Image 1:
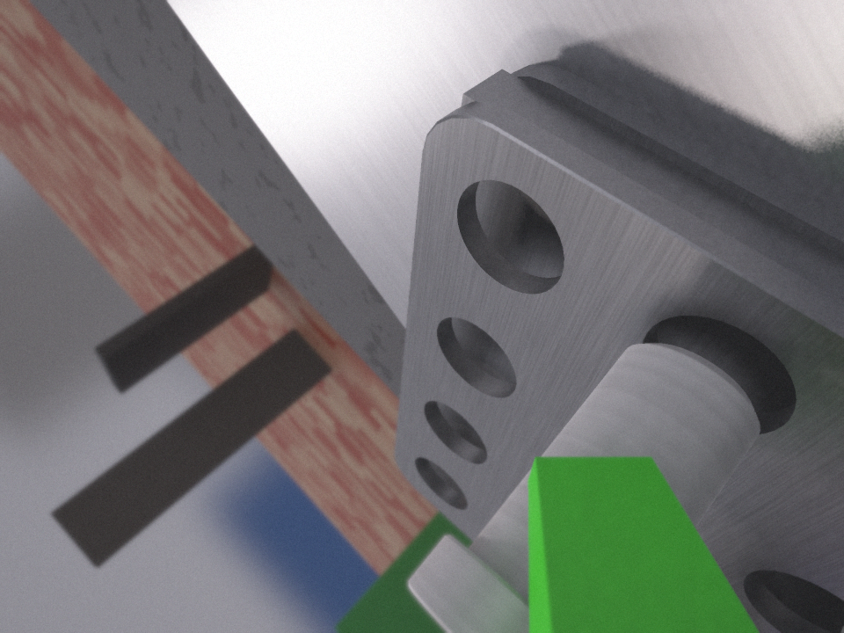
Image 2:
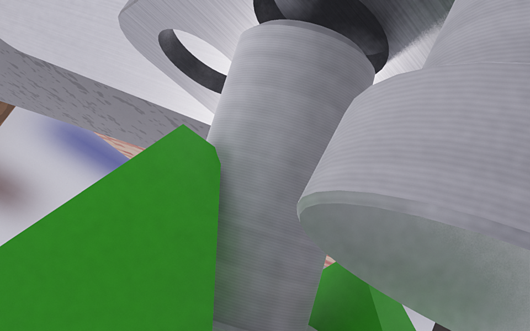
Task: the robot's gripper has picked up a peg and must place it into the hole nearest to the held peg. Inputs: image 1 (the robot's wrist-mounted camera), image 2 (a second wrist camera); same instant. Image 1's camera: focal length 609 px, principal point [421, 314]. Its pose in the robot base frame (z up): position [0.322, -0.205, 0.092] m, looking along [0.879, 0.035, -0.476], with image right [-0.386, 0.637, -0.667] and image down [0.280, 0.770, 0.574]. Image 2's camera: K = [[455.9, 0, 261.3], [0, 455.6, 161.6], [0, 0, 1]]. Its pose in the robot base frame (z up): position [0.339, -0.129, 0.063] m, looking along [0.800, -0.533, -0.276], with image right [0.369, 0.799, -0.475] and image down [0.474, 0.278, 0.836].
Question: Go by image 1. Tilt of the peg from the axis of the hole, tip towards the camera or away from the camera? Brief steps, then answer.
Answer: If it were straight, the peg would be seen about 50° from end-on
It's seen about 65° from end-on
Its rear end leans 65 - 50 = 15° away from the camera, so its tip points towards the camera
Answer: towards
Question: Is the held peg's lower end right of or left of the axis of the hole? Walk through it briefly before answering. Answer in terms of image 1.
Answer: Tip at [693, 384], hole at [712, 377]
Gap along the axis ≈ 2.5 mm
Pushed straight in, it lands at [700, 374]
Its miss has a component of 11.0 px left
Scale that way ≈ 7.01 px/mm
Offset = 11.0 / 7.01 = 1.6 mm
Answer: left
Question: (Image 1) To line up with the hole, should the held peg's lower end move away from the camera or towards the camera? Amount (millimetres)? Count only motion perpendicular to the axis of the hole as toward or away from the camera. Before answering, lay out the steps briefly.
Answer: Image 1: tip at [693, 384], hole at [712, 377]
Image 2: tip at [308, 50], hole at [318, 32]
Let g be the gap along the axis, d the offset away from image 1's camera, and s the offset to the right in image 1
s ≈ -1.6 mm
In image 1 it looks 2.4 mm out along the axis: 0.75 g + 0.66 d + 0.01 s = 2.4
In image 2 it looks 0.2 mm across the axis (right is positive): 0.91 d + 0.42 s = 0.2
Solving: g = 2.4 mm, d = 1.0 mm
Answer: towards, 1.0 mm
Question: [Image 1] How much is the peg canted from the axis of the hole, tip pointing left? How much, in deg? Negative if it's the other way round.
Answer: -1
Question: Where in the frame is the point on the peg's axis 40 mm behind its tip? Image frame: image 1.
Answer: [536, 596]
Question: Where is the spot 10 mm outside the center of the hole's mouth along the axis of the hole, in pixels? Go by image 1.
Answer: [682, 419]
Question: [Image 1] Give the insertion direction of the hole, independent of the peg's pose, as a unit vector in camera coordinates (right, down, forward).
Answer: [0.67, -0.57, 0.48]
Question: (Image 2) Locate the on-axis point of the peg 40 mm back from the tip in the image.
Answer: [235, 297]
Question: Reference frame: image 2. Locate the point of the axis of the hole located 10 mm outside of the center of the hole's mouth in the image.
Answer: [288, 82]
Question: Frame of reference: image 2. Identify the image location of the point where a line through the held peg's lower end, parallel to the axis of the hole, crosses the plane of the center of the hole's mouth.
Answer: [315, 38]
